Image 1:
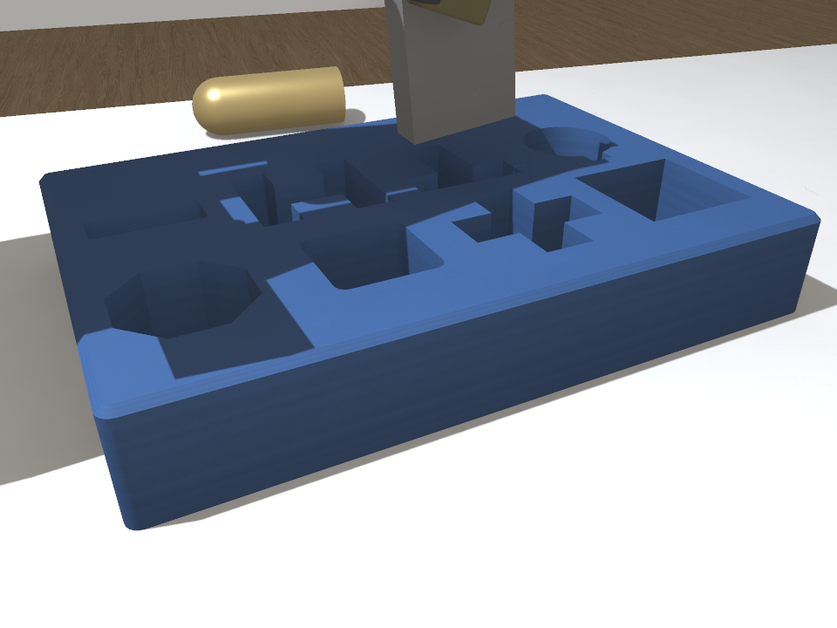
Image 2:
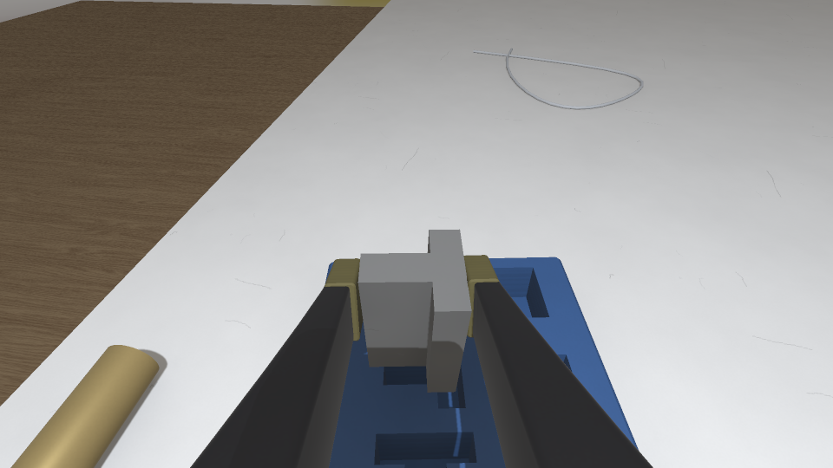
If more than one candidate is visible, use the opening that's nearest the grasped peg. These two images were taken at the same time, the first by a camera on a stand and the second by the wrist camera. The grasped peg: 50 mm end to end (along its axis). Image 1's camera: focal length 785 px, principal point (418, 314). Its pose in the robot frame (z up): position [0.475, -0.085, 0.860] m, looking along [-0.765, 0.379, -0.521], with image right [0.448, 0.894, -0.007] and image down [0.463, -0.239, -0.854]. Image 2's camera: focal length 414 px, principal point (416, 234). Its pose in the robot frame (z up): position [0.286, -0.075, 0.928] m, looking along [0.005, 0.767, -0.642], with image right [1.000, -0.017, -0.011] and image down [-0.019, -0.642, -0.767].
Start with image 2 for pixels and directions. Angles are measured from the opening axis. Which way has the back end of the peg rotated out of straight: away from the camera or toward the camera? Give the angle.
Toward the camera, 6°

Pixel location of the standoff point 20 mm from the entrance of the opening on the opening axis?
(422, 341)

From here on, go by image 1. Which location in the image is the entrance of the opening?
(446, 163)

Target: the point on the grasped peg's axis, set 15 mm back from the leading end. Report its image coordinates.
(434, 59)

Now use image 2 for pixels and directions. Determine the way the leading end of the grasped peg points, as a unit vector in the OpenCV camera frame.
[-0.02, 0.70, 0.71]

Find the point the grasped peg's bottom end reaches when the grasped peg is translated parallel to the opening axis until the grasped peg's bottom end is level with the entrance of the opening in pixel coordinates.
(411, 372)

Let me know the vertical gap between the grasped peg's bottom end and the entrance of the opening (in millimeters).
13.4

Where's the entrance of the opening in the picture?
(422, 371)

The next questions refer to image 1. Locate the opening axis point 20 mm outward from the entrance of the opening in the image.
(447, 92)

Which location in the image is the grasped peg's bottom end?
(438, 112)

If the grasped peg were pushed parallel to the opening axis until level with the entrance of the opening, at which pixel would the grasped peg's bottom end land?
(438, 158)

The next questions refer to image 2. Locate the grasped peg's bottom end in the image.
(411, 352)

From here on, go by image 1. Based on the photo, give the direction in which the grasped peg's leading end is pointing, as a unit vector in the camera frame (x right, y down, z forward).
[0.08, 0.81, 0.58]

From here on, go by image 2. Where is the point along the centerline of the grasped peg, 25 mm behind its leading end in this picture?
(411, 315)

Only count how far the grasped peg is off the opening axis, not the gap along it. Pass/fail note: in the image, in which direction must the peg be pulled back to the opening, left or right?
Right

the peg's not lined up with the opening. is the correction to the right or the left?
to the right

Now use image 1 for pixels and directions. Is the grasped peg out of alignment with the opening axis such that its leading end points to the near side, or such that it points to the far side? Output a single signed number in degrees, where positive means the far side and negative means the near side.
4

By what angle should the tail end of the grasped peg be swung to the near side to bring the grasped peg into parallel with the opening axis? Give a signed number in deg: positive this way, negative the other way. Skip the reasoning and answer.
-4

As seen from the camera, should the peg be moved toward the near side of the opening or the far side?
near
